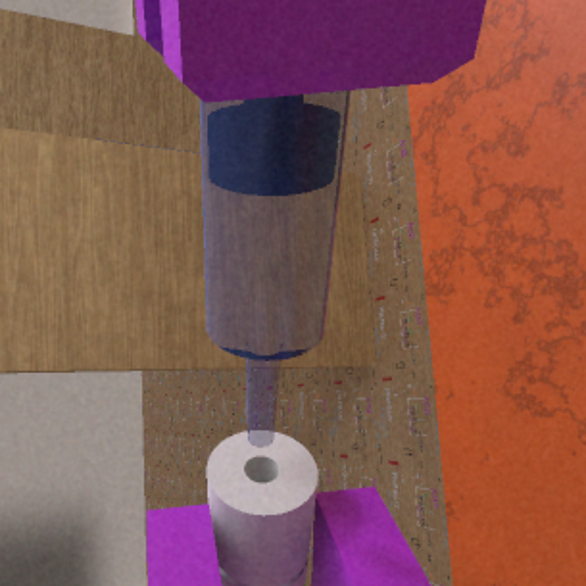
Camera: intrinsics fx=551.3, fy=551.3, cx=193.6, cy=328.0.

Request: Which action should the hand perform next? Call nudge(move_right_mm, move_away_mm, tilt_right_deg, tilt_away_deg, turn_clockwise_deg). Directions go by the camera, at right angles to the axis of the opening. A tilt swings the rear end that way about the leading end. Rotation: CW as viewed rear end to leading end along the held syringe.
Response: nudge(0.3, 0.1, 0, 0, 0)
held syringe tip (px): [260, 438]
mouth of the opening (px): [261, 469]
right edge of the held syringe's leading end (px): [273, 438]
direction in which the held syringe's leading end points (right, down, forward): [0.04, 0.83, 0.55]
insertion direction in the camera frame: [0.05, 0.83, 0.56]
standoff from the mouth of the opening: 6.8 mm
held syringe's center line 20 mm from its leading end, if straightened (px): [263, 324]
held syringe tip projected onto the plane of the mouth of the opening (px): [259, 469]
